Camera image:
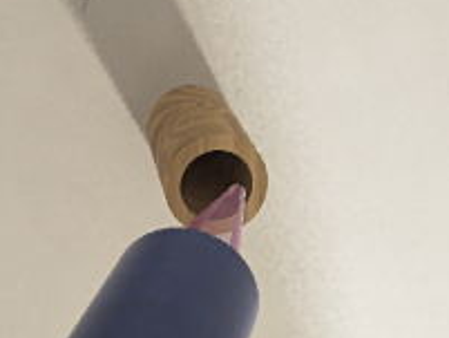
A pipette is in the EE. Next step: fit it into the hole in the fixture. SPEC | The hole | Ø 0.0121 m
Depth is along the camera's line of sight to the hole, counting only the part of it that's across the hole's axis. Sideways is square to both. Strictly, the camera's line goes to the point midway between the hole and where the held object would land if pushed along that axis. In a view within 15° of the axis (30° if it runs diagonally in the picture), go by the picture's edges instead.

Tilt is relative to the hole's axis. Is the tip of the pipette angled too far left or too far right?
Too far right
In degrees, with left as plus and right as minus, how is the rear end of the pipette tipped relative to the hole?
+20°
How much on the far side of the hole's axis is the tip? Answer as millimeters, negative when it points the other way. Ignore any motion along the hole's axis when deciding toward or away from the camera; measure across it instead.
-8.2
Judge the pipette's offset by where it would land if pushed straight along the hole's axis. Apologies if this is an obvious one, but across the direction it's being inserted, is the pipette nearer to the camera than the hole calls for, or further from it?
nearer
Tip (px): (237, 192)
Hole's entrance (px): (216, 185)
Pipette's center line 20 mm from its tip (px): (206, 253)
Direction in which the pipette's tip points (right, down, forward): [0.30, -0.50, 0.81]
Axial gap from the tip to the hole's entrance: 28.7 mm
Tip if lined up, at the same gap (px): (245, 249)
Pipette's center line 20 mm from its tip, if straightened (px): (263, 245)
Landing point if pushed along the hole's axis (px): (208, 136)
